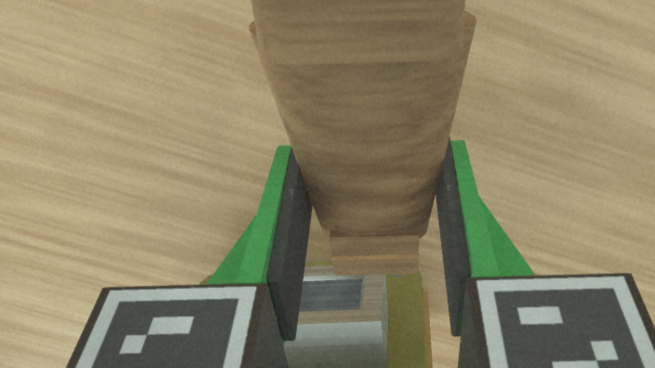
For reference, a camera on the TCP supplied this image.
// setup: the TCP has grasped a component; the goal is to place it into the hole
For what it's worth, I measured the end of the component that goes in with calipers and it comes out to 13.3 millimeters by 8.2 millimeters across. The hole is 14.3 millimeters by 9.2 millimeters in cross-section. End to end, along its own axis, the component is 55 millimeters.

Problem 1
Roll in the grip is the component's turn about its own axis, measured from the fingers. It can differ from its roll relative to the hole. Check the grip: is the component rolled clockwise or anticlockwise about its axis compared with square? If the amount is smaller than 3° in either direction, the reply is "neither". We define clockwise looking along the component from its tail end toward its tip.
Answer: neither
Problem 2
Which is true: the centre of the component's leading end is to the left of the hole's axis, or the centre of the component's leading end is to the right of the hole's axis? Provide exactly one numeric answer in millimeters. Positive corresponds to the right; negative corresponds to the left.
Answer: 10
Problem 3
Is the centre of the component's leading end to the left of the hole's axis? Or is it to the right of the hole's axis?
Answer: right
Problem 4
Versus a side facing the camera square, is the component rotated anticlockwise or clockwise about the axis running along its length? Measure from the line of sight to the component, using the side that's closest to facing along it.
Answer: clockwise
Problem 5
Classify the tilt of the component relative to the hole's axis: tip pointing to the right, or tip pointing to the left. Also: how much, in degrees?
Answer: 0°
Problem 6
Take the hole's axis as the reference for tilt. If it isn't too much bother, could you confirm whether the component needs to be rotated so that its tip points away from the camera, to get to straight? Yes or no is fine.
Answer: No
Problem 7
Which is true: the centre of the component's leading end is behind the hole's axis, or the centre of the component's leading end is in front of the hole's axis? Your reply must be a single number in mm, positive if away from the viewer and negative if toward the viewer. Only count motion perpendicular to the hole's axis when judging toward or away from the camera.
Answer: -7
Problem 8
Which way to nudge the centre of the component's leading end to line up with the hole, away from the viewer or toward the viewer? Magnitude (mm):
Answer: 7 mm away
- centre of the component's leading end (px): (376, 256)
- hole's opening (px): (321, 292)
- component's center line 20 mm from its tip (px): (370, 160)
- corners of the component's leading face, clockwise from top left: (339, 239), (414, 237), (416, 273), (336, 275)
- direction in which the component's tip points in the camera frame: [0.02, 0.75, 0.66]
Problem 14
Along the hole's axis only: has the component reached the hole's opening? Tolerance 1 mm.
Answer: no
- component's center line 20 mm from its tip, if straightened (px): (366, 142)
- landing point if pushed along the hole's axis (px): (381, 310)
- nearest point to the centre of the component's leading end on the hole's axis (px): (313, 240)
